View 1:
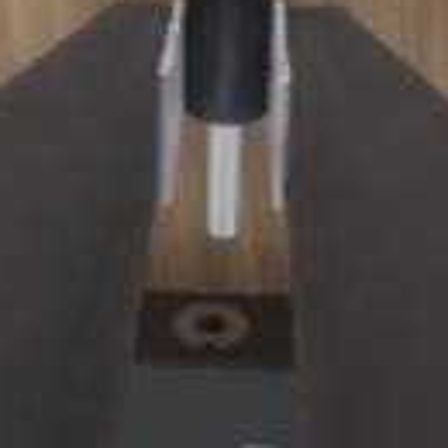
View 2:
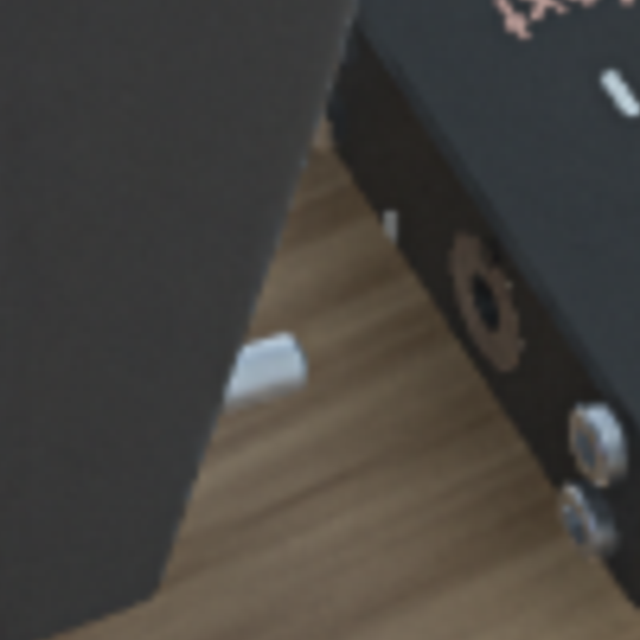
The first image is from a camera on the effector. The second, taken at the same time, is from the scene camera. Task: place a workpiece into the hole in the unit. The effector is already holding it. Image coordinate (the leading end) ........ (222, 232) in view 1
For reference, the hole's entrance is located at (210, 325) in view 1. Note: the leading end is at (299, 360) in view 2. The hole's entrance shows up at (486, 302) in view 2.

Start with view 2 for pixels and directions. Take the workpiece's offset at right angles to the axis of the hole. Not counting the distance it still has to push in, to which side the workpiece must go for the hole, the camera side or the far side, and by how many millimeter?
To the camera side, 1.4 mm.
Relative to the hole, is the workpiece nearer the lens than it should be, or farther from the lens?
Farther
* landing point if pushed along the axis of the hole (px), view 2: (476, 297)
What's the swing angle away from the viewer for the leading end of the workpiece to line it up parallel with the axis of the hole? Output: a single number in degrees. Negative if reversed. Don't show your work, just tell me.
-2.1
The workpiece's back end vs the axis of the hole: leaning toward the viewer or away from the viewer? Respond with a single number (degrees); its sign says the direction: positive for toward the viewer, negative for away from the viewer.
2.1
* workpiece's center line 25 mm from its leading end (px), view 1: (227, 51)
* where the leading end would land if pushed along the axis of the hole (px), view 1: (220, 321)
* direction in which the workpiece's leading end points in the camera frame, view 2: [0.88, -0.24, 0.40]
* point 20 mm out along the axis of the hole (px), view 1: (213, 188)
